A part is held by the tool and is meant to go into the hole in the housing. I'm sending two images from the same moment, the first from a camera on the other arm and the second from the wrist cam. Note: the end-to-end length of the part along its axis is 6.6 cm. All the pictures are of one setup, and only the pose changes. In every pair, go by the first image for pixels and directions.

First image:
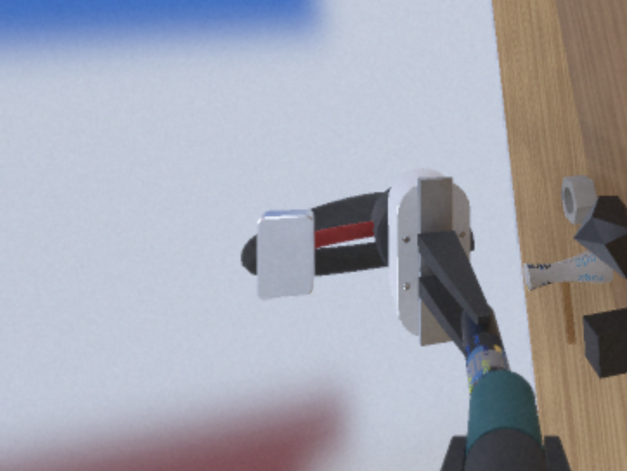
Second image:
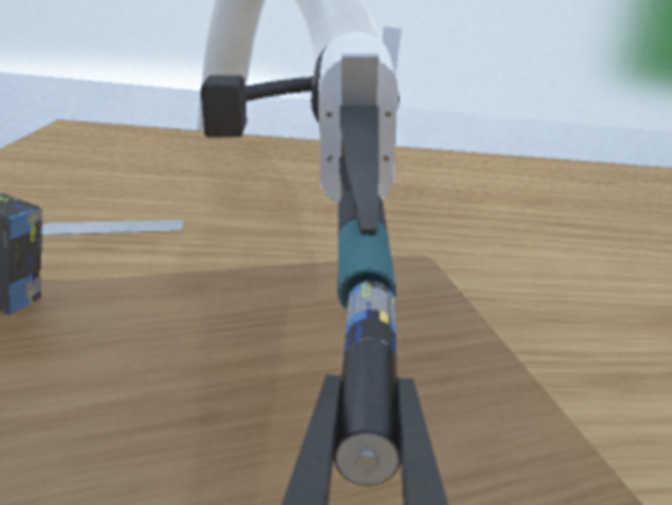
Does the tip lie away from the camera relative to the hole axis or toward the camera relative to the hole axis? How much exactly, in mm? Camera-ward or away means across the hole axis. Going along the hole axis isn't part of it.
Away, 1.1 mm
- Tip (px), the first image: (493, 394)
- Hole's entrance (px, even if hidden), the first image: (502, 402)
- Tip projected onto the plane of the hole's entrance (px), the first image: (493, 405)

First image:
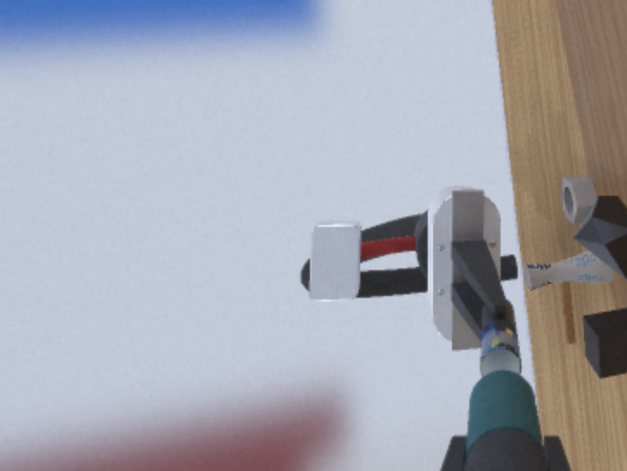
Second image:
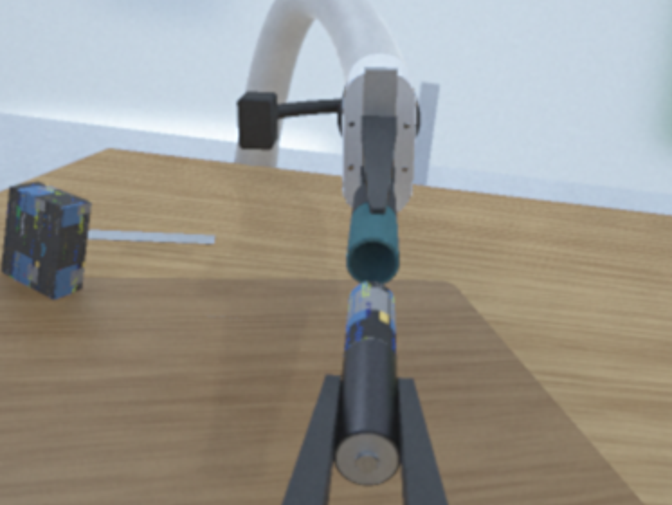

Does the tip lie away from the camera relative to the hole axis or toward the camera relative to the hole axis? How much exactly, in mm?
0.0 mm
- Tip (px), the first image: (500, 367)
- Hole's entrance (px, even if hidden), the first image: (502, 402)
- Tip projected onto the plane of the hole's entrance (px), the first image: (502, 402)

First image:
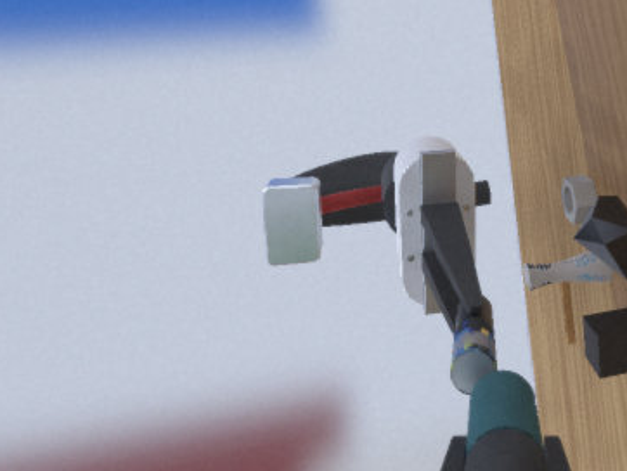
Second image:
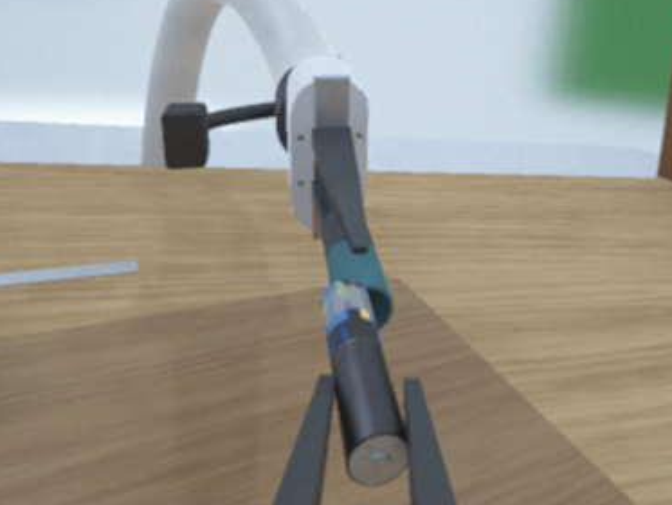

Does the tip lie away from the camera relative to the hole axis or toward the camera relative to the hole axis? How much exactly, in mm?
Toward, 9.3 mm
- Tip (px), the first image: (473, 372)
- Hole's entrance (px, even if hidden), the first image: (502, 402)
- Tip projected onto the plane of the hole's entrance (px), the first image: (473, 378)

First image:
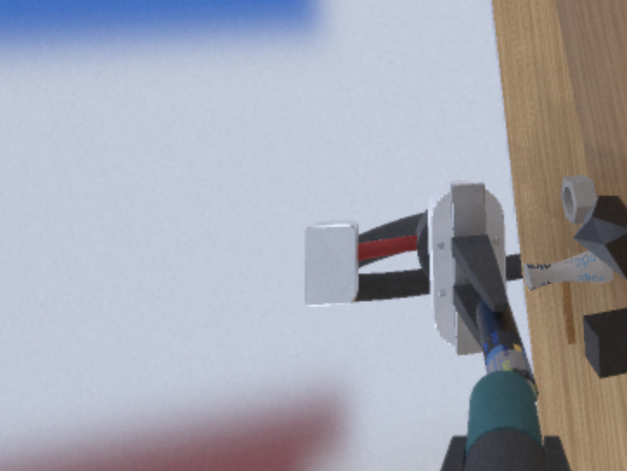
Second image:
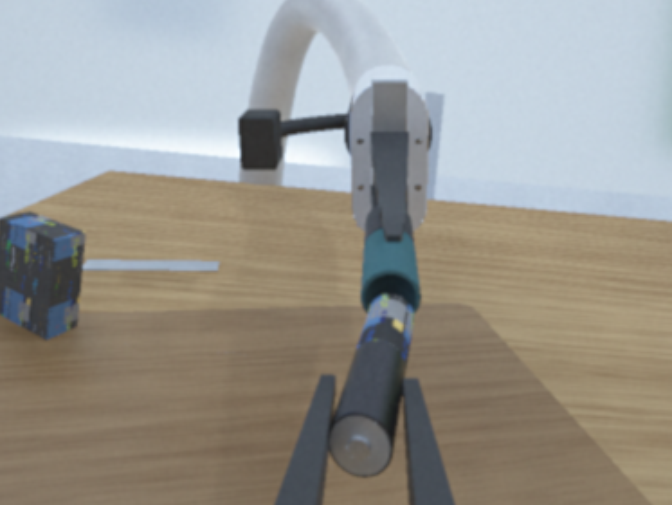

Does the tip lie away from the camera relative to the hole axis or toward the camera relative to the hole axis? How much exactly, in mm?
Away, 0.6 mm
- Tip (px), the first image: (515, 396)
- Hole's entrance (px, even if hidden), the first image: (502, 402)
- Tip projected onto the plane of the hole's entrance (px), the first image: (516, 402)

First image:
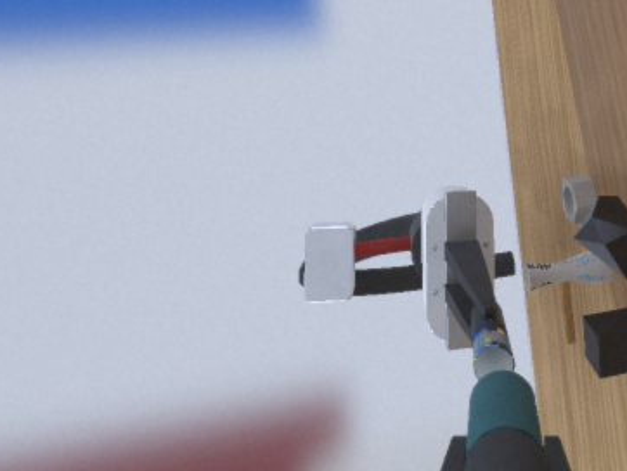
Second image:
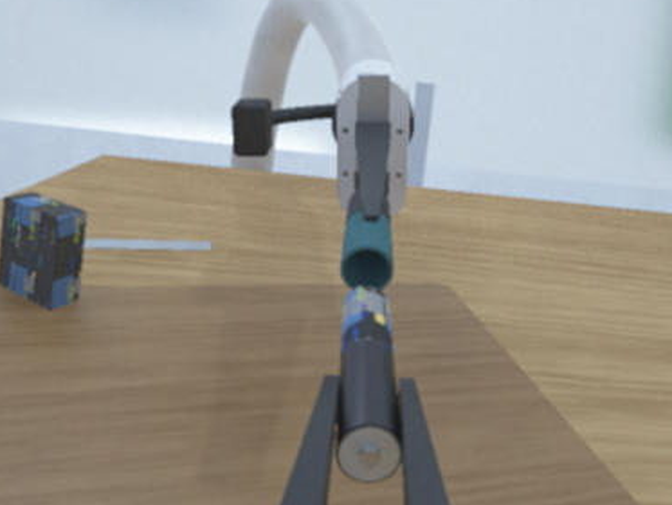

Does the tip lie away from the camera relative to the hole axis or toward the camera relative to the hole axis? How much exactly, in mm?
Away, 0.1 mm
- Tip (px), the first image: (494, 366)
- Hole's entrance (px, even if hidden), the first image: (502, 402)
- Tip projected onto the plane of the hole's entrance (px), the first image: (495, 403)
